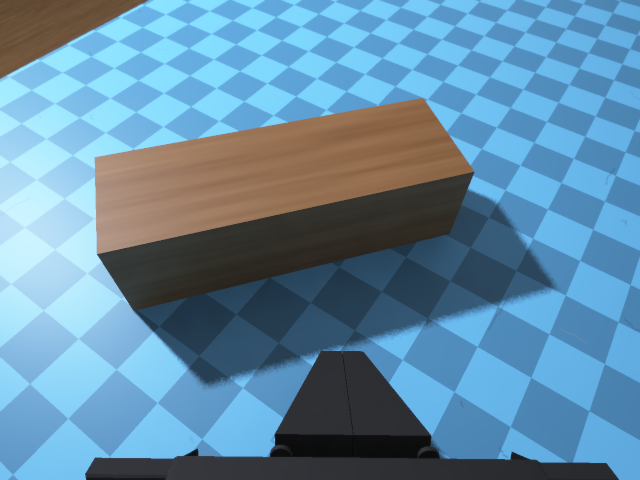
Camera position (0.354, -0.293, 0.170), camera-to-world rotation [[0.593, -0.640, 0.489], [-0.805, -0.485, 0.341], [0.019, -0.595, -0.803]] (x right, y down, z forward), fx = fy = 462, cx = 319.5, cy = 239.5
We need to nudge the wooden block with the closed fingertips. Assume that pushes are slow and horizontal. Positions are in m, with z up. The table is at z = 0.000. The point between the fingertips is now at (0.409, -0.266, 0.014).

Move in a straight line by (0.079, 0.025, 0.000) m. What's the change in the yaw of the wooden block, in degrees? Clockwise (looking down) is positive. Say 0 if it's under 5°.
-16
